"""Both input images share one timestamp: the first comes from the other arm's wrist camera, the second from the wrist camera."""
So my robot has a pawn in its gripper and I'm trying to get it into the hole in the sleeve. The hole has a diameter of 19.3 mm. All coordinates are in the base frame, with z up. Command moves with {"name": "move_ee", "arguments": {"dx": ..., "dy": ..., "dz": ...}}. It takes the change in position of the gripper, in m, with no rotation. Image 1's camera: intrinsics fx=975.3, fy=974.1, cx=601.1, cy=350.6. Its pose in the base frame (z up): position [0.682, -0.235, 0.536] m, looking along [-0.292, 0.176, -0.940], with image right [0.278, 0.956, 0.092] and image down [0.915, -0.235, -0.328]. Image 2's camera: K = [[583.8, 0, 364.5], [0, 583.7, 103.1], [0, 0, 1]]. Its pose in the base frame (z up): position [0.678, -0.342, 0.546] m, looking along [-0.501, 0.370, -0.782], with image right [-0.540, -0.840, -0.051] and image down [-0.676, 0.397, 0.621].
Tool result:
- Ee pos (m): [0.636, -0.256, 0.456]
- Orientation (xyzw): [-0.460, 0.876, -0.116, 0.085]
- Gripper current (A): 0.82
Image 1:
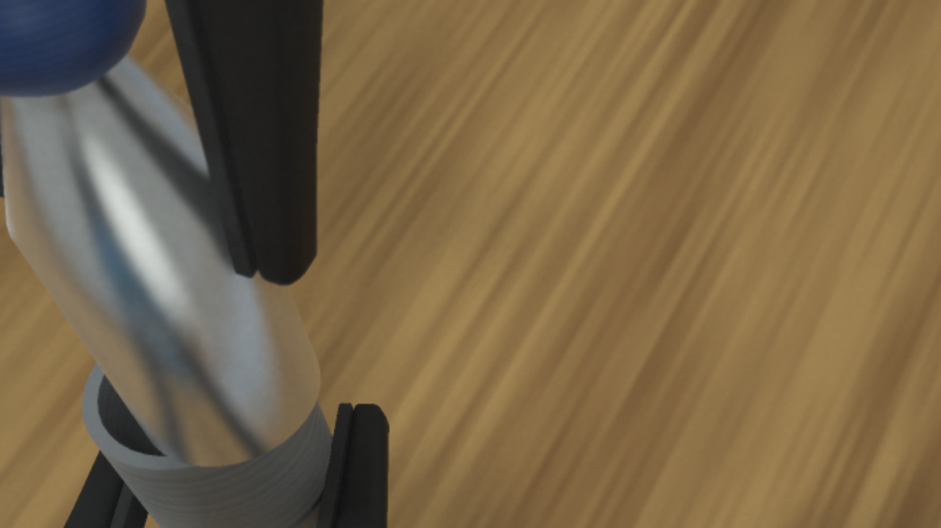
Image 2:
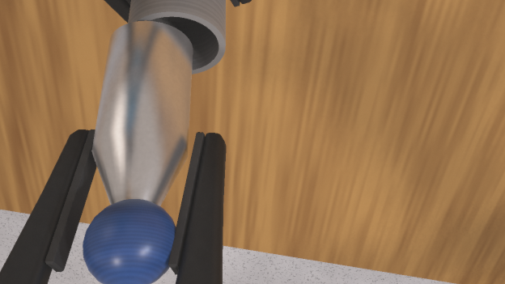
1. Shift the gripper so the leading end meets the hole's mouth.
{"name": "move_ee", "arguments": {"dx": -0.003, "dy": -0.004, "dz": -0.001}}
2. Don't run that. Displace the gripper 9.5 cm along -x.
{"name": "move_ee", "arguments": {"dx": -0.095, "dy": 0.000, "dz": 0.000}}
